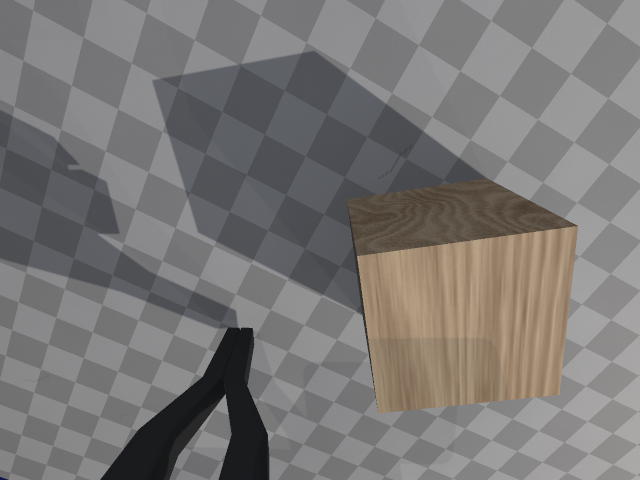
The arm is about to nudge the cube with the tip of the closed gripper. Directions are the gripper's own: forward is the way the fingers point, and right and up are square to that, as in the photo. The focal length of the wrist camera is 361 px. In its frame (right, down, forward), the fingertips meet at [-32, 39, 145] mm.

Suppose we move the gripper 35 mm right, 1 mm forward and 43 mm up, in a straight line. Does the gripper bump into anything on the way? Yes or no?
Yes
